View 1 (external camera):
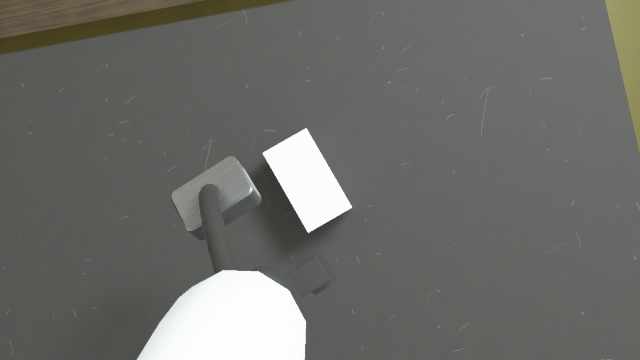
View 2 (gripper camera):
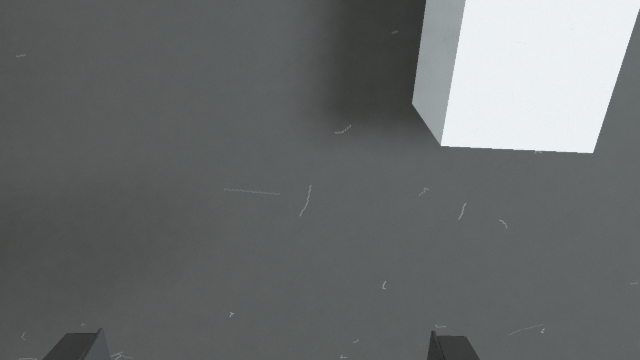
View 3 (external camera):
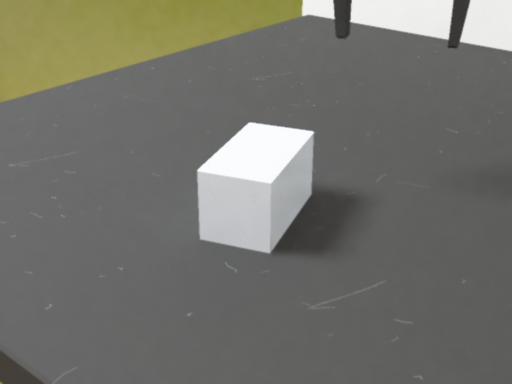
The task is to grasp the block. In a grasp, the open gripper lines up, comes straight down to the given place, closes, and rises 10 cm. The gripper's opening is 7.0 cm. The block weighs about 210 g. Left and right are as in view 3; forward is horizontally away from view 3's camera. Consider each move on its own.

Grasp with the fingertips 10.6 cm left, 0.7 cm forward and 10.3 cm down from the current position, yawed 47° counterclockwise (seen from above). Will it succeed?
No.

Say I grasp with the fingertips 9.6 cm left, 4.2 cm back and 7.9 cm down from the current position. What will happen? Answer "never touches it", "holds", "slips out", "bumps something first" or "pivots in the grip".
holds

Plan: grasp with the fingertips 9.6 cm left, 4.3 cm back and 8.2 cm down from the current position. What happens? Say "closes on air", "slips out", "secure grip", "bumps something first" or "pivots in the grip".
secure grip

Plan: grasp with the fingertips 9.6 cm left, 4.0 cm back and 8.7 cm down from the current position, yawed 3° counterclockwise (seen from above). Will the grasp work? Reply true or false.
true

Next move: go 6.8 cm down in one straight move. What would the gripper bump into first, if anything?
Nothing

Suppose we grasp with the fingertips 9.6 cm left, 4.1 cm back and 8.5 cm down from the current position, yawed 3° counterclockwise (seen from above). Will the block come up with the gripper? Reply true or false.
true

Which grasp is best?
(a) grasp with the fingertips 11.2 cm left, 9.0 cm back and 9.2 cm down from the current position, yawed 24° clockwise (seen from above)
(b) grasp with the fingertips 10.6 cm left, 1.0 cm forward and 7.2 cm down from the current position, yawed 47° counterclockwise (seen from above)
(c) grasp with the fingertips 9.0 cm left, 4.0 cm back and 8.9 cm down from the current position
(c)

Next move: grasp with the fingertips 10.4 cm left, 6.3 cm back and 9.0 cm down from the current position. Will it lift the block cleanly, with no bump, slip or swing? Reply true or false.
true

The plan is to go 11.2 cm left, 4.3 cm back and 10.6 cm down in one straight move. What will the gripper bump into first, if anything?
The block

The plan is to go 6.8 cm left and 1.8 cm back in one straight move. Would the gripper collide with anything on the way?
No

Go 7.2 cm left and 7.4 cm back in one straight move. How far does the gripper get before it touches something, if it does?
All the way
